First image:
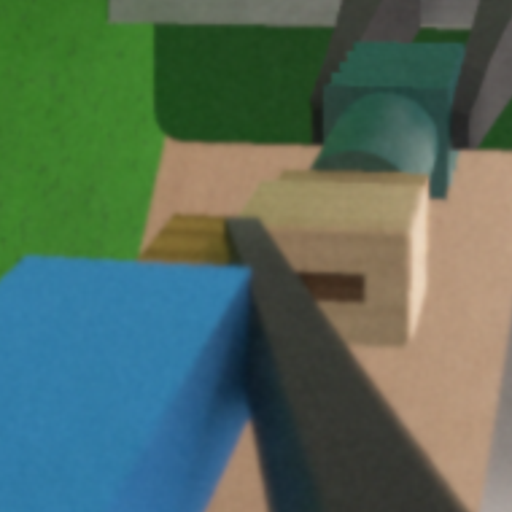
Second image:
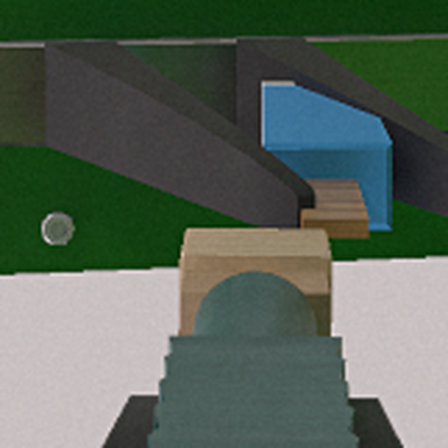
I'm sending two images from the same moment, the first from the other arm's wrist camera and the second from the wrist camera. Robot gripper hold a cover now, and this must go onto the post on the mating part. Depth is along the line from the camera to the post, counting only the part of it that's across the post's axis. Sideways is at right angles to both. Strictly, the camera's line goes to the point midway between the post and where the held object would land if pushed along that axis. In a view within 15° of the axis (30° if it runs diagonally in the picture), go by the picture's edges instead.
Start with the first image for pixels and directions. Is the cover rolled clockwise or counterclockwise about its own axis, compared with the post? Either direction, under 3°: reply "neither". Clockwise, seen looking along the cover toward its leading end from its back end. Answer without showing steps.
neither
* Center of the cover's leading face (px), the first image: (319, 286)
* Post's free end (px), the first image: (215, 226)
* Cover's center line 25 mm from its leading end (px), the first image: (355, 209)
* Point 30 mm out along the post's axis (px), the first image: (273, 145)
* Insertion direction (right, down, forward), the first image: [-0.21, 0.14, -0.97]
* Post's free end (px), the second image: (336, 228)
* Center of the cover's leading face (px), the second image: (256, 274)
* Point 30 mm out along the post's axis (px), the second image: (349, 288)
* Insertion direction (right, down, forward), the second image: [0.00, -0.14, 0.99]
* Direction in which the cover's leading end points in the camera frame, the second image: [0.00, -0.14, 0.99]
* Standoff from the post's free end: 0.7 mm
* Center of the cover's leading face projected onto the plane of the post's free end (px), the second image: (256, 273)
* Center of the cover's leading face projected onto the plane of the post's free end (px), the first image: (318, 289)
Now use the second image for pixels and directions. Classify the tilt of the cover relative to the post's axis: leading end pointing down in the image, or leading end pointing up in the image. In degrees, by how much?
0°
